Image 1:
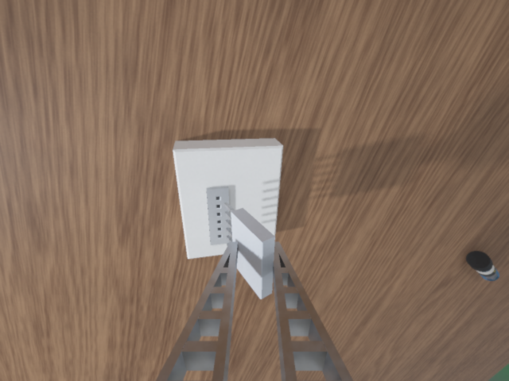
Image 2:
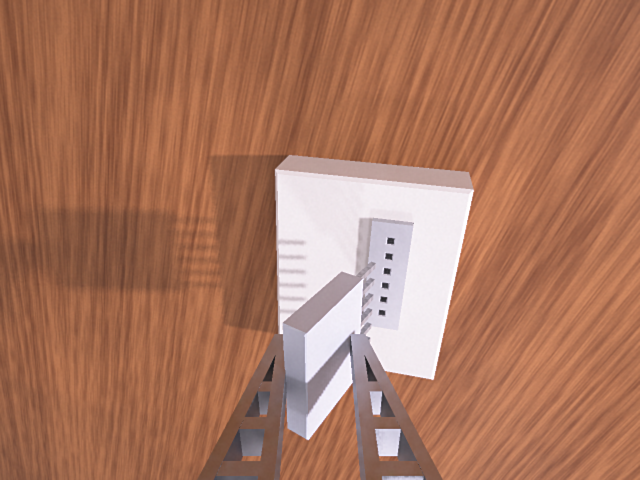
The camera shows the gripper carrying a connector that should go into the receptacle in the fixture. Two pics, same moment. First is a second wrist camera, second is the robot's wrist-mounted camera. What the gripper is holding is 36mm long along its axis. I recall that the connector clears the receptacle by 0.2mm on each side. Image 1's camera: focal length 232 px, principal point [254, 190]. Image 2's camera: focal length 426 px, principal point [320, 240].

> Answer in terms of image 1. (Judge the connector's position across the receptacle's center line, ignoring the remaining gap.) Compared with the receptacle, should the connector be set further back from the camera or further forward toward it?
Further back
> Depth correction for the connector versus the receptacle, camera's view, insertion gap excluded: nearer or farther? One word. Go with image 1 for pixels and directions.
farther
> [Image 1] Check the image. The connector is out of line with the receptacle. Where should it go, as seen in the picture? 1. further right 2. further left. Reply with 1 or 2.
2
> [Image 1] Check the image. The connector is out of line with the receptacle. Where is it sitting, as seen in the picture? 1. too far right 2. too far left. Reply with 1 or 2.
1
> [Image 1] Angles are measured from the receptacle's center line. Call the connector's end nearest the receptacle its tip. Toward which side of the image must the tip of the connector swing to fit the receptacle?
Right
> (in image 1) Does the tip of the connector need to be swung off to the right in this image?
Yes.
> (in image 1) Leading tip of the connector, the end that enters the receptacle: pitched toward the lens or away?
Toward the lens
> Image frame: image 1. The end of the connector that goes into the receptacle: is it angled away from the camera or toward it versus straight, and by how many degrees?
Toward the camera, 1.8°
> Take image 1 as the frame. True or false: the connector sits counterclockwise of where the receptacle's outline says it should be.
True.
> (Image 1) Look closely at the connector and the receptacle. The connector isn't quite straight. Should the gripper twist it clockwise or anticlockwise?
clockwise
